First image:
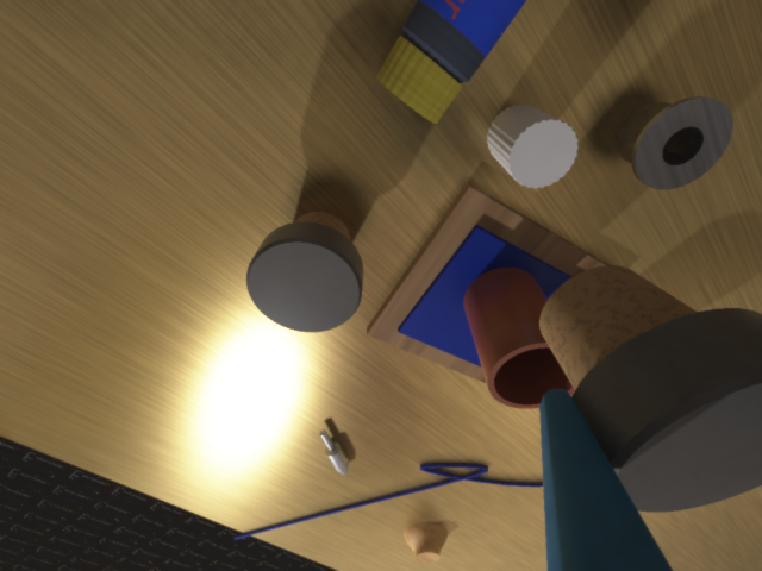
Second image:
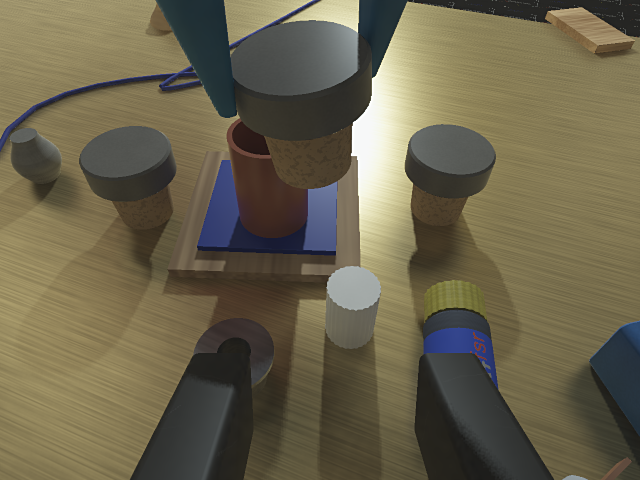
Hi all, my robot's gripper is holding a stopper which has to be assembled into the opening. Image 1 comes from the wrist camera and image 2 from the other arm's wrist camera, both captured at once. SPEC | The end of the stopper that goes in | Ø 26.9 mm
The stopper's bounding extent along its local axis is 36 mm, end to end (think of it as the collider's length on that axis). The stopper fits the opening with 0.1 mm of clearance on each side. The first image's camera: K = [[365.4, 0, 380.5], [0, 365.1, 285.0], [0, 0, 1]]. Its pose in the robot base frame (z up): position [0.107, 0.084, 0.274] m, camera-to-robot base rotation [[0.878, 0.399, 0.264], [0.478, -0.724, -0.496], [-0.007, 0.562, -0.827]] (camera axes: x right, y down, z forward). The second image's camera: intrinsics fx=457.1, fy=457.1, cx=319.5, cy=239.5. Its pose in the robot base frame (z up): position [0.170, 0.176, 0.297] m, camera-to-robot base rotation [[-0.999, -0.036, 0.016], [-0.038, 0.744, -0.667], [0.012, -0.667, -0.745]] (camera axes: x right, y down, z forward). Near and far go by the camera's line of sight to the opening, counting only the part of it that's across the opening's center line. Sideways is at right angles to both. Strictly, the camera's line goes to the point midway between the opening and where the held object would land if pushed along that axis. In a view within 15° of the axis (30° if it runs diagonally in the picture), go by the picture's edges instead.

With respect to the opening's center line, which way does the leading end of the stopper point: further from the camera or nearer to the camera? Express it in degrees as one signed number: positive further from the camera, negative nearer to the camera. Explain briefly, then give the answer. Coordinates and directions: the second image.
If it were straight, the stopper would be seen about 52° from end-on
It's seen about 49° from end-on
Its back end leans 52 - 49 = 3° nearer to the camera, so its leading end points further from the camera
Answer: 3
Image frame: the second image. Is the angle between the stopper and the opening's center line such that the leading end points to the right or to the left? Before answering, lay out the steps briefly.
Leading end at (313, 161)
30 mm back along its center line: (301, 76)
If it were straight, that would be at (313, 73)
The difference has a component of 12.4 px to the left
At about 3.72 px/mm, that's 12.4 / 3.72 = 3.3 mm
Its back end leans asin(3.3 / 30) = 6° that way, so its leading end points to the right
Answer: Right
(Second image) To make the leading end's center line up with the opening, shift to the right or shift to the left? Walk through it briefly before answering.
Leading end at (313, 161), opening at (267, 133)
Gap along the axis ≈ 13.4 mm
Pushed straight in, it lands at (312, 192)
Its miss has a component of 42.7 px to the right
Scale that way ≈ 2.75 px/mm
Offset = 42.7 / 2.75 = 15.5 mm
Answer: Left
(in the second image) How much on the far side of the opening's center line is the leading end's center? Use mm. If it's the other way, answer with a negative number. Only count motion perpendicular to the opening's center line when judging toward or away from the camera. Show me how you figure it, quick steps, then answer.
The second image: leading end at (313, 161), opening at (267, 133)
The first image: leading end at (590, 309), opening at (536, 378)
Let g be the gap along the axis, d the offset away from the second image's camera, and s the offset to the right in the second image
s ≈ 15.6 mm
In the second image it looks -9.6 mm out along the axis: 0.82 g + 0.57 d - 0.03 s = -9.6
In the first image it looks 17.5 mm across the axis (right is positive): -0.77 d - 0.63 s = 17.5
Solving: g = 13.5 mm, d = -35.5 mm
Answer: -35.5
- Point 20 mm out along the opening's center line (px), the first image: (561, 433)
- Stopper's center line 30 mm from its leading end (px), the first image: (695, 418)
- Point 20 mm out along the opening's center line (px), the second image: (262, 86)
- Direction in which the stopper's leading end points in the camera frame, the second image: [0.09, 0.62, 0.78]
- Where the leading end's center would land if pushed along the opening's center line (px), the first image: (566, 278)
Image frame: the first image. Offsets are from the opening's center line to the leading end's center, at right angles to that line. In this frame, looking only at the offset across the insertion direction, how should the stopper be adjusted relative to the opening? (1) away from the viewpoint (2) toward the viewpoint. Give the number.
1
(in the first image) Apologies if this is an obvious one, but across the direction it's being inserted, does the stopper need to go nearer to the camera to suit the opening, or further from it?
further
